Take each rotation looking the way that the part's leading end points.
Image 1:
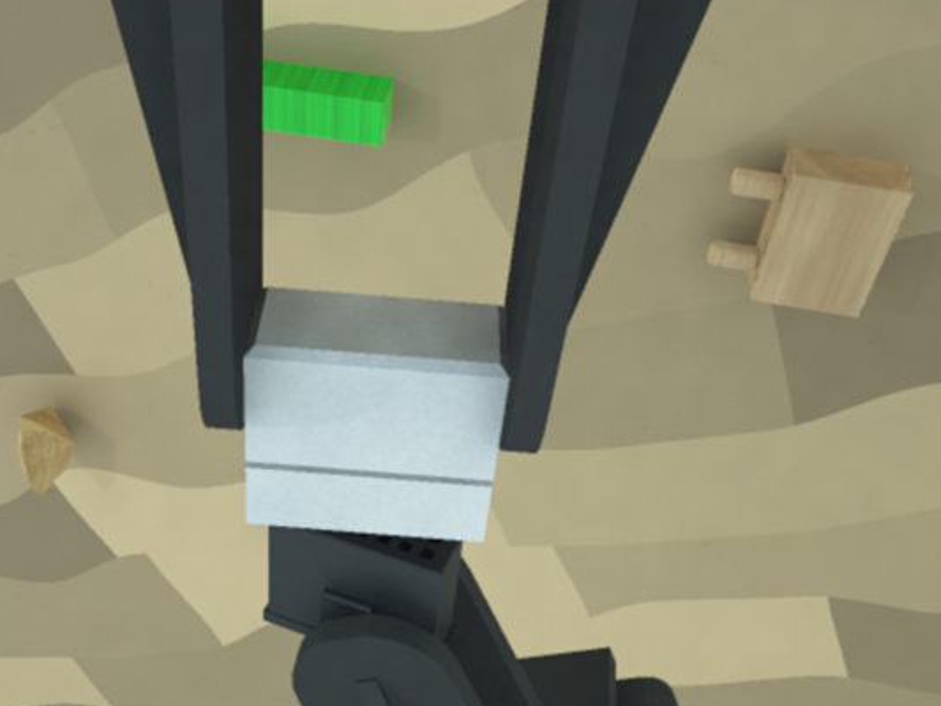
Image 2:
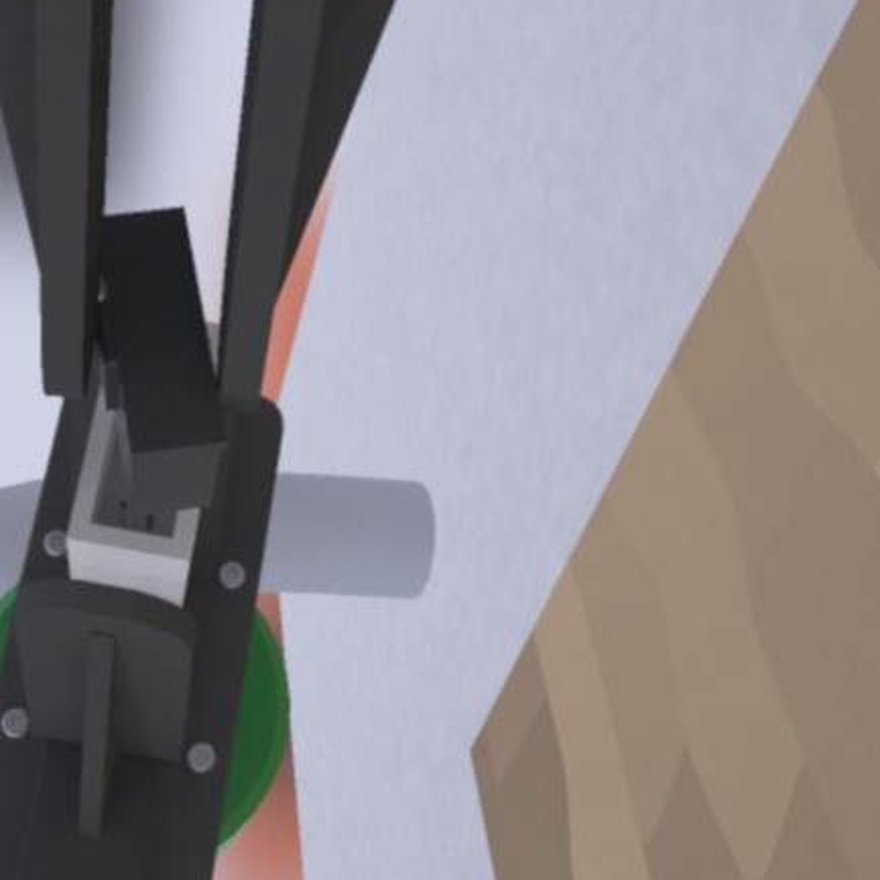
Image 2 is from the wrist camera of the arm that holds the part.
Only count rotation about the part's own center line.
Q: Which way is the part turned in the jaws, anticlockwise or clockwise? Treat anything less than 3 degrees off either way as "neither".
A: Anticlockwise
